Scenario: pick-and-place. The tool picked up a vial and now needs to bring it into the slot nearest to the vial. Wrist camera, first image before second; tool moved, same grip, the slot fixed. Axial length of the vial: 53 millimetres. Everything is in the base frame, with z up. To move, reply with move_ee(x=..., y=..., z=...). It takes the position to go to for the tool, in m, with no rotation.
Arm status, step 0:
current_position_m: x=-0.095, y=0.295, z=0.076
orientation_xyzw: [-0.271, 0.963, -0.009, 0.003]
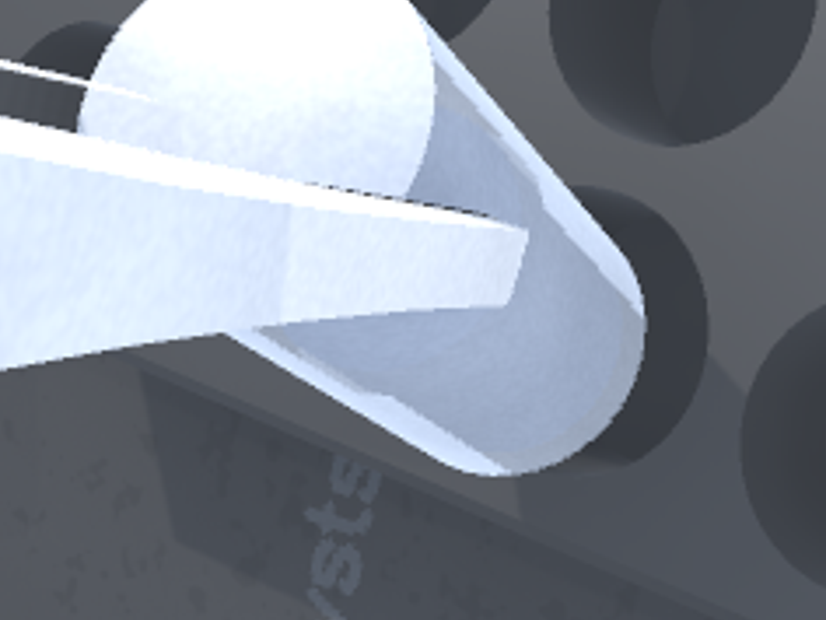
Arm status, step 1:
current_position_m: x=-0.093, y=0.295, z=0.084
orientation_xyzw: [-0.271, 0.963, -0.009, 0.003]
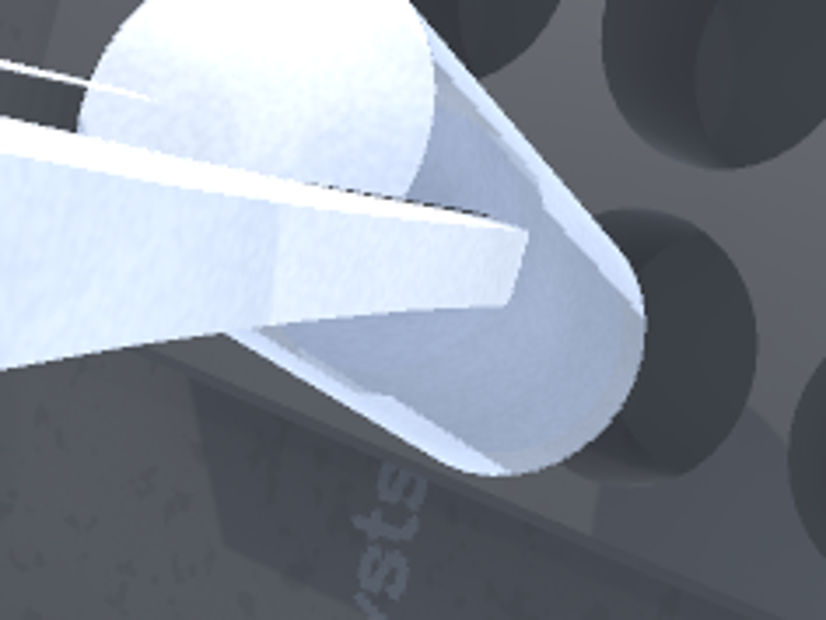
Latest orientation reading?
[-0.271, 0.963, -0.009, 0.003]
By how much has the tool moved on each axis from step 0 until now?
x=0.002, y=0.000, z=0.008
